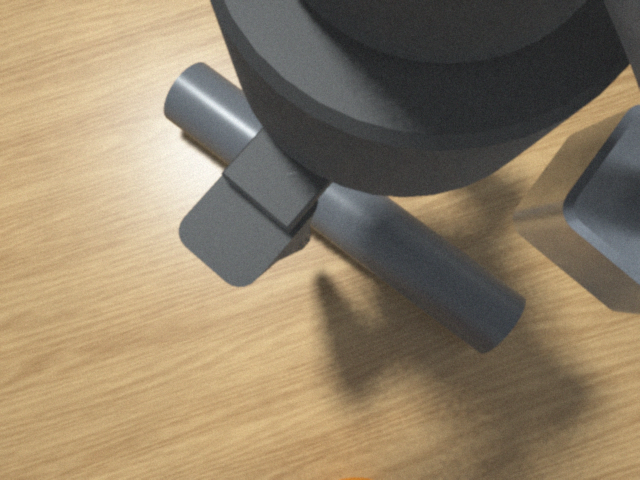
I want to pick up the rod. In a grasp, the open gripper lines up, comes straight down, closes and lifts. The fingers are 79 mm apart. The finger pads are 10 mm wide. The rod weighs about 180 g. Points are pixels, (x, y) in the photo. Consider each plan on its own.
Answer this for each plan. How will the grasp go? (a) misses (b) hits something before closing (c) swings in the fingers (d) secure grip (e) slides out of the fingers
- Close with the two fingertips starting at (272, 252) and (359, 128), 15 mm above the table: d
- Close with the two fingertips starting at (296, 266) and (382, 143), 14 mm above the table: d
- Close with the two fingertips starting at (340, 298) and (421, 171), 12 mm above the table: d
